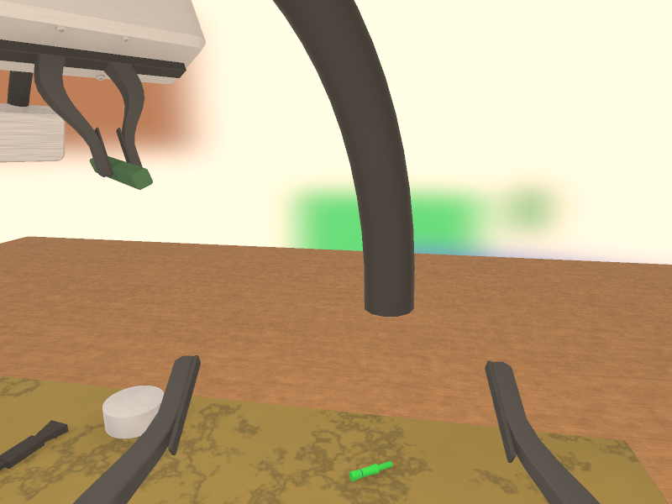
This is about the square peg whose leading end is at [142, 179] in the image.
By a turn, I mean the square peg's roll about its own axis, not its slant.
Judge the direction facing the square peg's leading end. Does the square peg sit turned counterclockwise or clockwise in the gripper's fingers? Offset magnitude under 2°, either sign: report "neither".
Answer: Counterclockwise
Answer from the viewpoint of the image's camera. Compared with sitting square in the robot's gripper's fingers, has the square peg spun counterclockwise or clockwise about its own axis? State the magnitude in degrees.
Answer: Counterclockwise, 22°
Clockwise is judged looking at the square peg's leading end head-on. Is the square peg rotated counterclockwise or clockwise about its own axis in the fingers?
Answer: Counterclockwise
